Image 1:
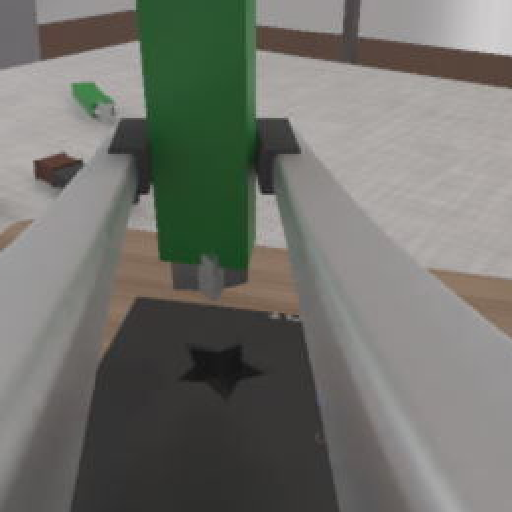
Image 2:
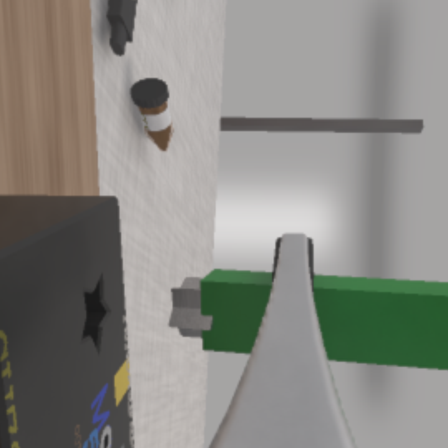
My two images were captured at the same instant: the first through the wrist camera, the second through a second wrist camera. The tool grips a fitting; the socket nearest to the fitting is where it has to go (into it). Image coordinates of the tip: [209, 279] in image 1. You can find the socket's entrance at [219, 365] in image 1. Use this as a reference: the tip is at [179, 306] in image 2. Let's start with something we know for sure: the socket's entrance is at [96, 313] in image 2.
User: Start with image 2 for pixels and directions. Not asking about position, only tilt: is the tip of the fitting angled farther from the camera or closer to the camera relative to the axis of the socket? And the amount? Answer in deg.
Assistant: 9° farther
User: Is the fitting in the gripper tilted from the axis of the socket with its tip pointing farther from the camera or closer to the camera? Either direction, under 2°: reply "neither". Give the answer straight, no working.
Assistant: farther
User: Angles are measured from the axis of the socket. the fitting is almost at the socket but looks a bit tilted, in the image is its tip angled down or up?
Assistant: its tip is angled up.
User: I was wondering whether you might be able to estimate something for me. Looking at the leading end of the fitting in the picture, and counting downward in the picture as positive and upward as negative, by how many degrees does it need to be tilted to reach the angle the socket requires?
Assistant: +3°
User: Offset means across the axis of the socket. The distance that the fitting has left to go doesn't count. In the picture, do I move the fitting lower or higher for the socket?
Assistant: Move it lower in the picture.
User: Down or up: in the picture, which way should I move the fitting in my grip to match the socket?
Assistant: down
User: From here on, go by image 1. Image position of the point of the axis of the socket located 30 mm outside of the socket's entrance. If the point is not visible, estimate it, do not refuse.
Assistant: [220, 245]
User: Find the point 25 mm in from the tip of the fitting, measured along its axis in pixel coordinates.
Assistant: [205, 179]
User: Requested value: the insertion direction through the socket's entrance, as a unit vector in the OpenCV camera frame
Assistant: [0.00, 0.94, 0.34]
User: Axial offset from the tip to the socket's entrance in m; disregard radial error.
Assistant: 0.0218 m
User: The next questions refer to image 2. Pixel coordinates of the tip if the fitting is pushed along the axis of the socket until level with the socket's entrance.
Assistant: [95, 305]
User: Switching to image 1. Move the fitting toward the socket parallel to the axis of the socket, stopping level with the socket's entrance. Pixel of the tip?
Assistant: [209, 364]
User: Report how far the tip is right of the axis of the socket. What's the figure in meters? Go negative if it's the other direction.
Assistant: -0.0023
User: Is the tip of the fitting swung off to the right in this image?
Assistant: Yes.
